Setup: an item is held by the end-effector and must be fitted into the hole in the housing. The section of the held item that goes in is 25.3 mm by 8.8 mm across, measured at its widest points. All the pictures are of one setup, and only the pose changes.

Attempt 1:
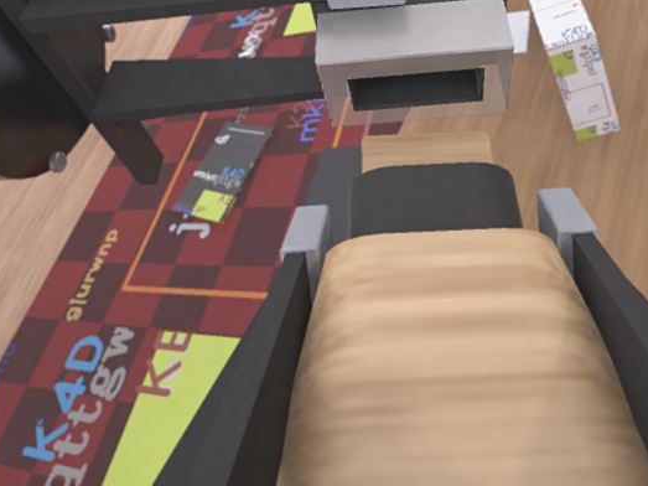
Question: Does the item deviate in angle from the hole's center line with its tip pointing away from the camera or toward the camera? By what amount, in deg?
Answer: 0.3° toward

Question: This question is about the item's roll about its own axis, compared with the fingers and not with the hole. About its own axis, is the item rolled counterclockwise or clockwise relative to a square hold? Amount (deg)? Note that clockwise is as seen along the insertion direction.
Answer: 3.8° clockwise

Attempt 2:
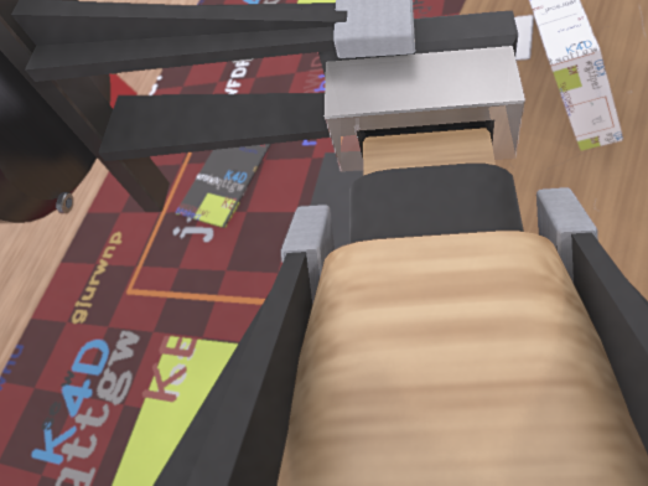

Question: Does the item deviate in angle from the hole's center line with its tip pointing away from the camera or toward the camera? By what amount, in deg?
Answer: 0.0°

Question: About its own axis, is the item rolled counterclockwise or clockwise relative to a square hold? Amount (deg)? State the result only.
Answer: 0.0°

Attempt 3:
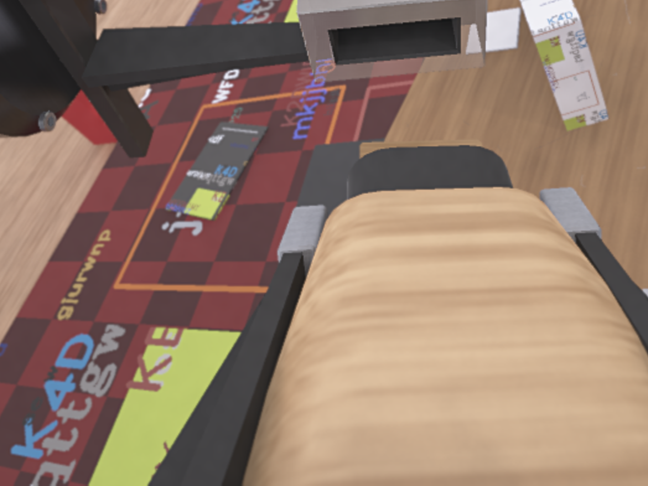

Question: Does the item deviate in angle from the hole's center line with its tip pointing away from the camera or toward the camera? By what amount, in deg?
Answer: 13.5° away

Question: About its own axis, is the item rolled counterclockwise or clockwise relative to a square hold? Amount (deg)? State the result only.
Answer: 5.8° clockwise

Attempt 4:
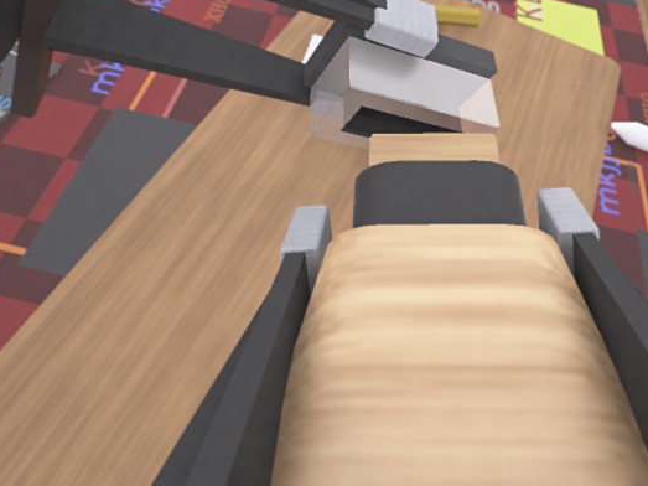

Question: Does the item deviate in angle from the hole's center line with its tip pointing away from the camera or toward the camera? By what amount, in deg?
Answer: 3.8° away

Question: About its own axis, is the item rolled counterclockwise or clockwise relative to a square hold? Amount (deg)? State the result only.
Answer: 3.5° clockwise

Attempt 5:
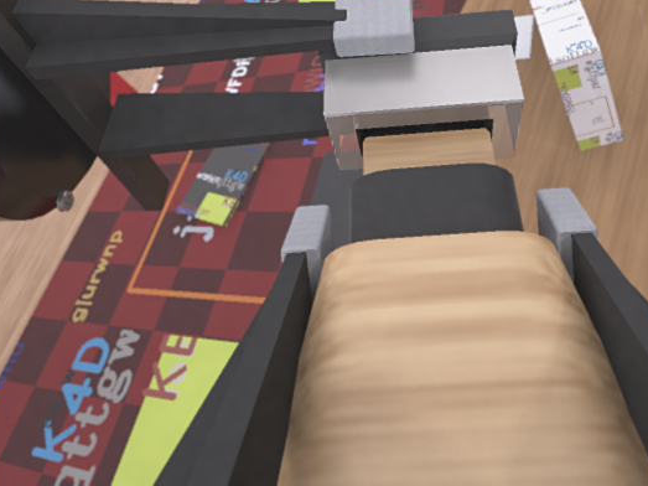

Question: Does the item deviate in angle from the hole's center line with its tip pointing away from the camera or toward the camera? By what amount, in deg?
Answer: 0.0°

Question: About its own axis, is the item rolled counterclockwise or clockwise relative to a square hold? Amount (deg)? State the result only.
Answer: 0.0°

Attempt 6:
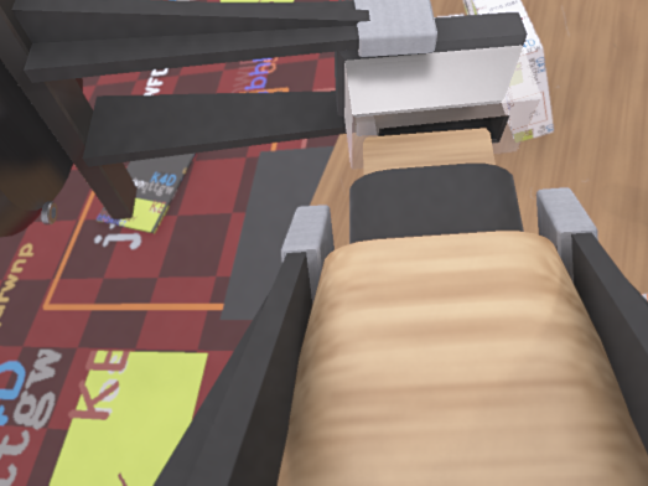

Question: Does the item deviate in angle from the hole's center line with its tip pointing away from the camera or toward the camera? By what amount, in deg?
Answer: 2.2° away

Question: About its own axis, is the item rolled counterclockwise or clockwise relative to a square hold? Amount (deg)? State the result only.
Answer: 0.0°

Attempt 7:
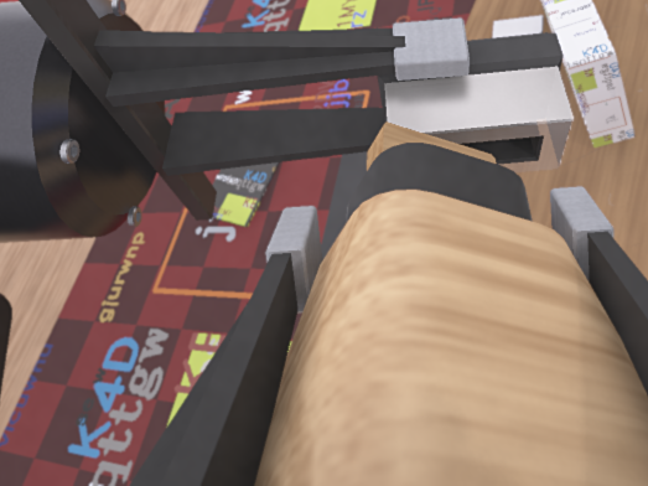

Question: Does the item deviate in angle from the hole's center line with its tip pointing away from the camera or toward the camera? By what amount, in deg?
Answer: 13.5° away

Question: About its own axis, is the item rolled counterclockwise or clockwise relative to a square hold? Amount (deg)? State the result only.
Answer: 28.2° clockwise
